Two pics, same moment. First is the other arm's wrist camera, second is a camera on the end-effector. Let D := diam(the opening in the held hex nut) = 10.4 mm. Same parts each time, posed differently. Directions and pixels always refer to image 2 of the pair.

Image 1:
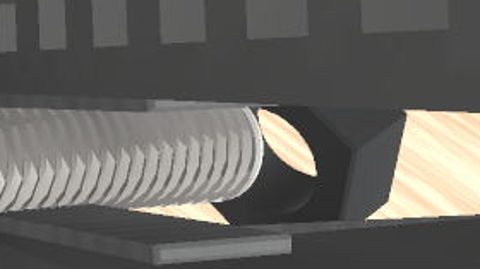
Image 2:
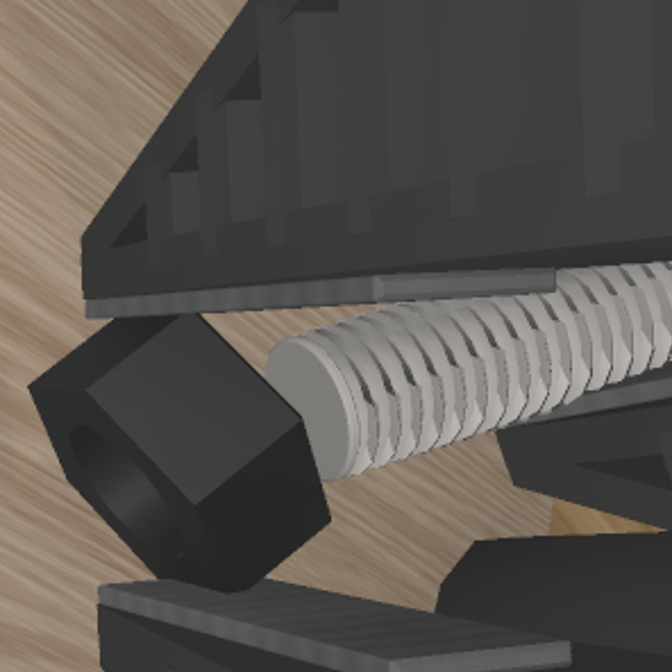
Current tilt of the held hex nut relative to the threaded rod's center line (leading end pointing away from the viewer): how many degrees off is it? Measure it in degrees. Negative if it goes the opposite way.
-6

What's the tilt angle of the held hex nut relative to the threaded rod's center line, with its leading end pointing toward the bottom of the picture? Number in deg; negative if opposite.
-20

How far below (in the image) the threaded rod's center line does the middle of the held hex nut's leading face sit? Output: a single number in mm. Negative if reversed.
-1.5

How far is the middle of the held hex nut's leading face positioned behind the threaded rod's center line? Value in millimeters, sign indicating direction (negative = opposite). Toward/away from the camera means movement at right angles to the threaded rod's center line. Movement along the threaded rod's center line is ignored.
-0.3

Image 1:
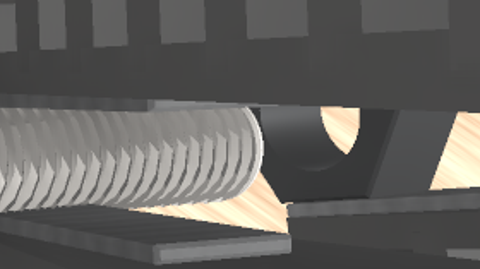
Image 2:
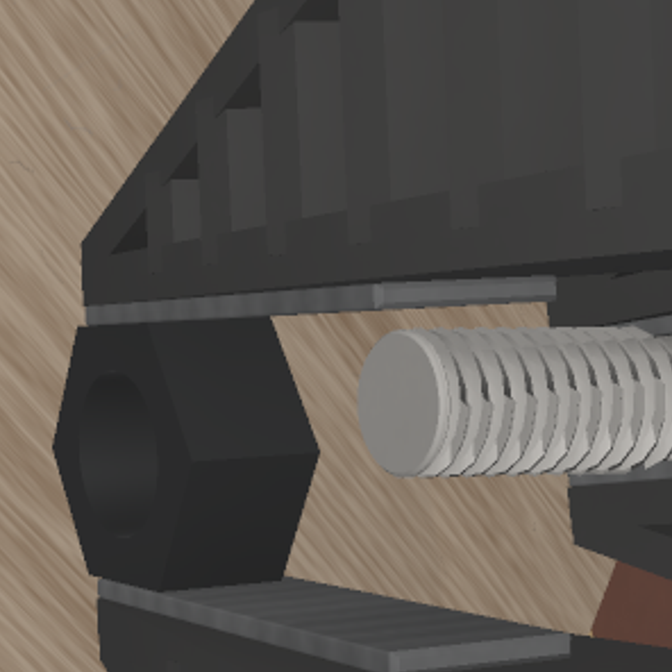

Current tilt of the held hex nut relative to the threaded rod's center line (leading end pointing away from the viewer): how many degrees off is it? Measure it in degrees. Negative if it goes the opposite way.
+2

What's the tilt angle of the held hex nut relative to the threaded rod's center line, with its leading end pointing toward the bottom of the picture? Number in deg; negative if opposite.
-3

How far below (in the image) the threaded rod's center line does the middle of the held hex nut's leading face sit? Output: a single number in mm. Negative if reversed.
+2.5

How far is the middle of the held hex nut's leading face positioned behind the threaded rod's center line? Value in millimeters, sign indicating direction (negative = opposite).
-0.6

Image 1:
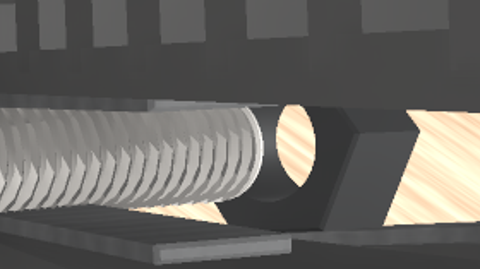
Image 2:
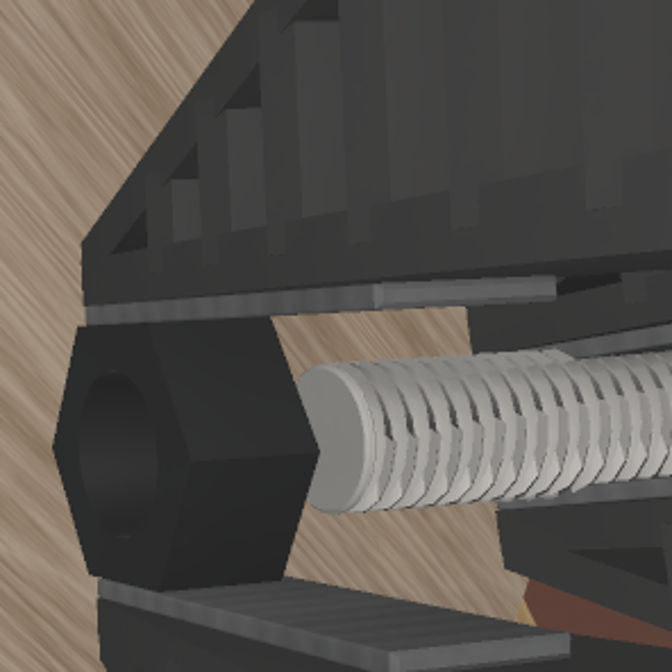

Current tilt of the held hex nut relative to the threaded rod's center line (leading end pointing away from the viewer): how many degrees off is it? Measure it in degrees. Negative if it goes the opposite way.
0

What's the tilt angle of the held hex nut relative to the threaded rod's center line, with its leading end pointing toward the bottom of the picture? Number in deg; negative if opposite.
0

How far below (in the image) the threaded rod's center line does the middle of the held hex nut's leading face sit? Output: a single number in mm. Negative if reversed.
0.0

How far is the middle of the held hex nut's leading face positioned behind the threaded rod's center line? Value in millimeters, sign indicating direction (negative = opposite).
0.0
